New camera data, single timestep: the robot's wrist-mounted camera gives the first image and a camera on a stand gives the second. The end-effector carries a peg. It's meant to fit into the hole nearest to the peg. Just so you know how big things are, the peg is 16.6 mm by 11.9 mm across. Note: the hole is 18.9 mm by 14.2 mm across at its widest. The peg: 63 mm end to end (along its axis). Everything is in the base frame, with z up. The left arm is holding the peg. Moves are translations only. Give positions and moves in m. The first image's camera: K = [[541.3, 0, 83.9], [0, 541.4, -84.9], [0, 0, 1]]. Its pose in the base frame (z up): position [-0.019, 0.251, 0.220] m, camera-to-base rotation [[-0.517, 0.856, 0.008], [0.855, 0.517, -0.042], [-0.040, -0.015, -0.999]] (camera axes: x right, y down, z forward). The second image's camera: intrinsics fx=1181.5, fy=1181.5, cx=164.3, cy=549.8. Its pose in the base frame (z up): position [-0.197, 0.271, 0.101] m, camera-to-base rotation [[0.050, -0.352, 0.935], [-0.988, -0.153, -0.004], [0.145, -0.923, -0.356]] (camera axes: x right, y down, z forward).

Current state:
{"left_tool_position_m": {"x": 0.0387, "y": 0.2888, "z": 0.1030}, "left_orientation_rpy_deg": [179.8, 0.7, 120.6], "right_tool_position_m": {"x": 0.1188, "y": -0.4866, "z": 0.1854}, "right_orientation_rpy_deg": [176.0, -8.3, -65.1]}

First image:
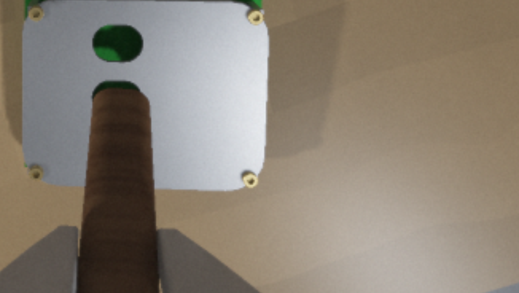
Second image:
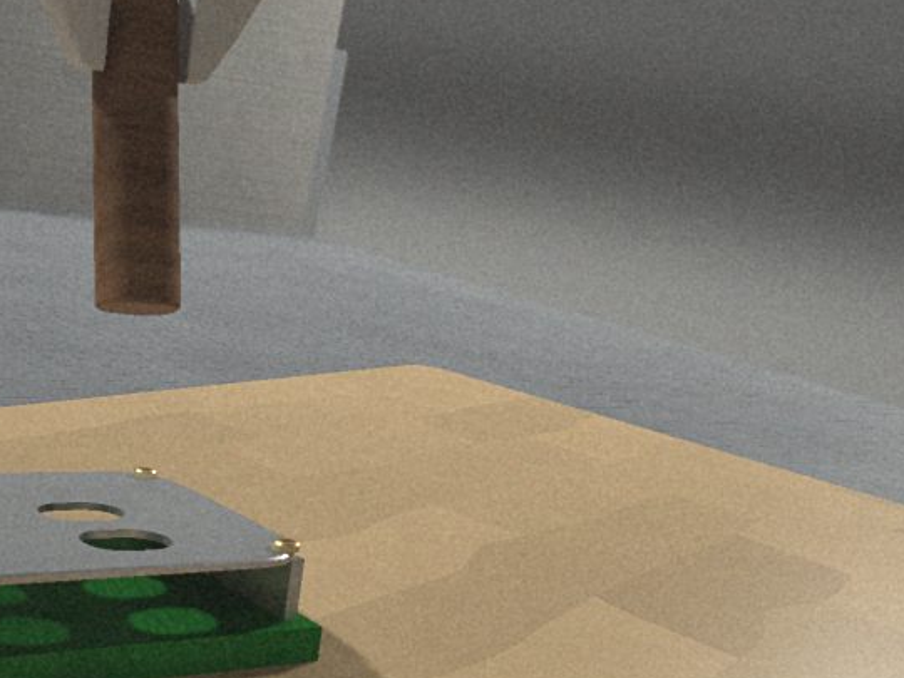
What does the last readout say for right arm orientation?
[176.0, -8.3, -65.1]
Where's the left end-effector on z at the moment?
0.1030 m
